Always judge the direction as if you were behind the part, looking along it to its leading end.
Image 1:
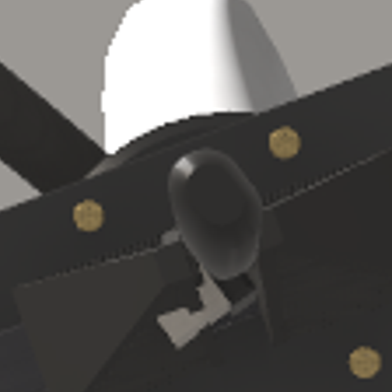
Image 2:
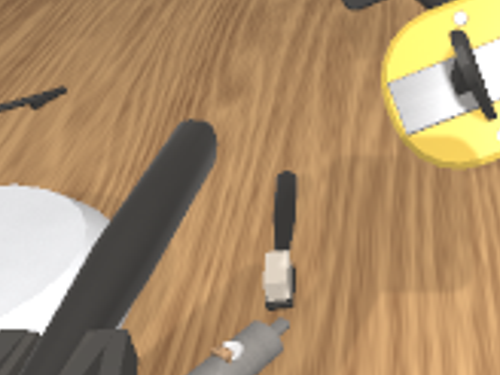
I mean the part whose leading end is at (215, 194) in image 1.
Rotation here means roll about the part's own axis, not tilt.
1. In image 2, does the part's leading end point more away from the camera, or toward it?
away

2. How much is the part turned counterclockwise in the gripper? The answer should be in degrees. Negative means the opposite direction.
-17
